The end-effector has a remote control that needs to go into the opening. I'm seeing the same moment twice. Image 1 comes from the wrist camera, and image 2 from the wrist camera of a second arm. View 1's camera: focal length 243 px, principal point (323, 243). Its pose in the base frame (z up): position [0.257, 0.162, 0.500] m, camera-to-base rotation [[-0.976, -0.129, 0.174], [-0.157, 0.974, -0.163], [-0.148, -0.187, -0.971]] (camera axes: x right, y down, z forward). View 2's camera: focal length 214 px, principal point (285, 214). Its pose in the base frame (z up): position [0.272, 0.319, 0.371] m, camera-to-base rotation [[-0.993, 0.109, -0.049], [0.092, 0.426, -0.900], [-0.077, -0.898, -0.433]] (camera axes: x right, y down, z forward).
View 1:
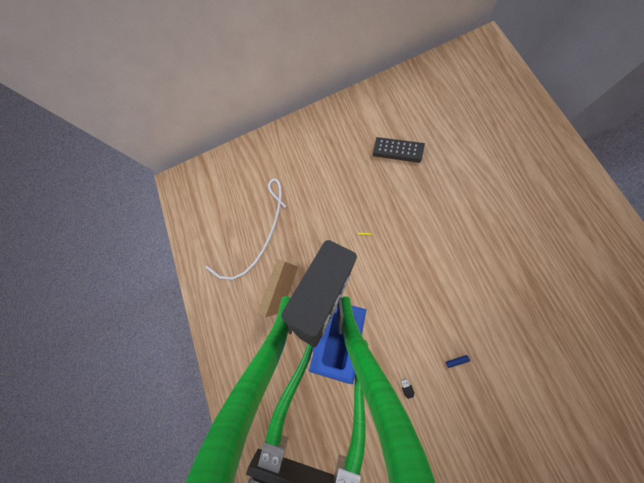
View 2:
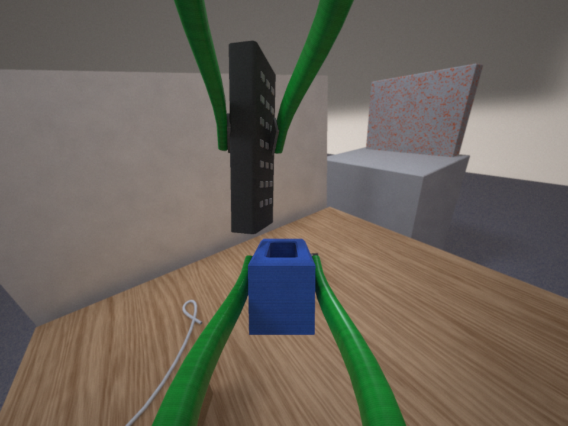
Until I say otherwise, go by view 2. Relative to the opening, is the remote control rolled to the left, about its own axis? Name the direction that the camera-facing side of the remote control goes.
Yes

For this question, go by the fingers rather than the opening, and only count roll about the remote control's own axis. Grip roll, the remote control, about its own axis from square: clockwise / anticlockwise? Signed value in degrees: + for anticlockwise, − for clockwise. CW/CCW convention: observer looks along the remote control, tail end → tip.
-28

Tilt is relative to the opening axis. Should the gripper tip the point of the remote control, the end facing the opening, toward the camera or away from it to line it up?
Toward the camera

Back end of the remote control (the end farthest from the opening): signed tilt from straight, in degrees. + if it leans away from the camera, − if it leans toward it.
-4°

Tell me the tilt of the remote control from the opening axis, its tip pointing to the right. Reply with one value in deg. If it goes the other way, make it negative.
-1

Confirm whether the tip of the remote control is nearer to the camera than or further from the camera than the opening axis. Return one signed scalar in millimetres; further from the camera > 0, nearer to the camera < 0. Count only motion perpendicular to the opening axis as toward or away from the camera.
10

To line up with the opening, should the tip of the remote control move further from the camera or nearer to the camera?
Nearer
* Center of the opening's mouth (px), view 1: (339, 339)
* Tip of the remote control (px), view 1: (318, 319)
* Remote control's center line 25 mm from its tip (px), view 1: (319, 314)
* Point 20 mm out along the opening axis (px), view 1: (341, 335)
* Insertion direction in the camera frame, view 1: [-0.02, 0.49, 0.87]
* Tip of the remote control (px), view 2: (254, 226)
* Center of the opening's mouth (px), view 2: (282, 247)
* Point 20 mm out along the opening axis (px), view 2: (282, 217)
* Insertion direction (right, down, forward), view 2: [0.00, 1.00, 0.09]
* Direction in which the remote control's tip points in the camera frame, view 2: [-0.03, 0.99, 0.16]
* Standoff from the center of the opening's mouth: 13 mm
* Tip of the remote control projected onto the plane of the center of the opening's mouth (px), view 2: (254, 244)
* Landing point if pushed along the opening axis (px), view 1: (318, 322)

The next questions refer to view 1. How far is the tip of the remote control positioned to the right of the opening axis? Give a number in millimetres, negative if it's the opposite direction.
-17
